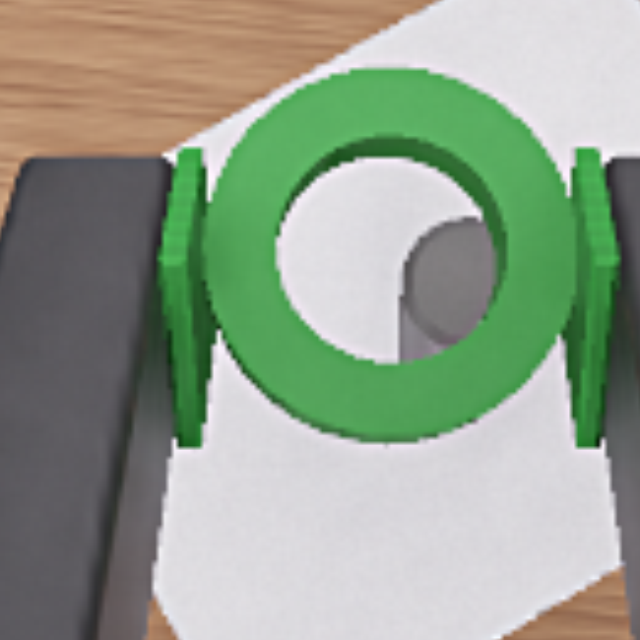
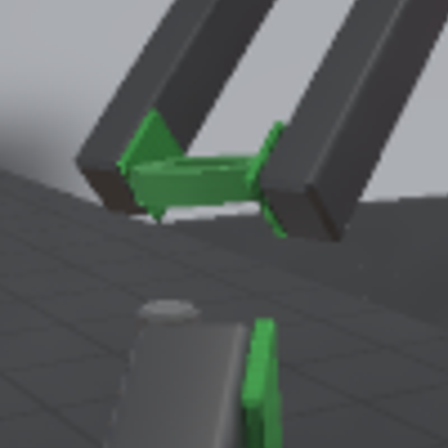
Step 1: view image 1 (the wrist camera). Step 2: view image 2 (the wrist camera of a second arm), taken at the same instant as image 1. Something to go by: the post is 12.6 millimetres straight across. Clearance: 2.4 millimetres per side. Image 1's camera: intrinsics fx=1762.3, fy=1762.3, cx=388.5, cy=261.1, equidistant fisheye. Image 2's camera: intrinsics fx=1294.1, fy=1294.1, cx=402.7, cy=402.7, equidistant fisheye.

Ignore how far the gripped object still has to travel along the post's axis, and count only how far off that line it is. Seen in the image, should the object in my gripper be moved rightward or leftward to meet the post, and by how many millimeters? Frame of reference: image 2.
Leftward, 8 mm
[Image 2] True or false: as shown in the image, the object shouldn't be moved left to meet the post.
False
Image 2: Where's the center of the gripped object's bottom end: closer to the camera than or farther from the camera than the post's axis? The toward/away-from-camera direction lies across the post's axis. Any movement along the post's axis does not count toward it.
Closer
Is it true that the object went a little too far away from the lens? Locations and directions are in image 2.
No
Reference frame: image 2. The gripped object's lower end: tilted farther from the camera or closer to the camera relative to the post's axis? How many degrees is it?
Closer, 3°
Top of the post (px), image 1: (469, 281)
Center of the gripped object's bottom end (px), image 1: (385, 264)
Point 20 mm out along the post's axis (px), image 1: (480, 238)
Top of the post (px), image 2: (167, 307)
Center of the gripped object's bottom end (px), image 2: (206, 196)
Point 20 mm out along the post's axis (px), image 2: (167, 209)
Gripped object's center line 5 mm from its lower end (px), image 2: (205, 171)
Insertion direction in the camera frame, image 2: [-0.04, 0.95, 0.32]
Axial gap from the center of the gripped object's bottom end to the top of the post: 23 mm
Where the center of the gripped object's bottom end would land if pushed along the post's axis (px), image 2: (206, 309)
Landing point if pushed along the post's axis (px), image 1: (386, 310)
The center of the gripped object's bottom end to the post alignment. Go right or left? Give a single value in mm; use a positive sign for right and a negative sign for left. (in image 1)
8
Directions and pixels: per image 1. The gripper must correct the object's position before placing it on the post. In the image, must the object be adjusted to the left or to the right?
To the right
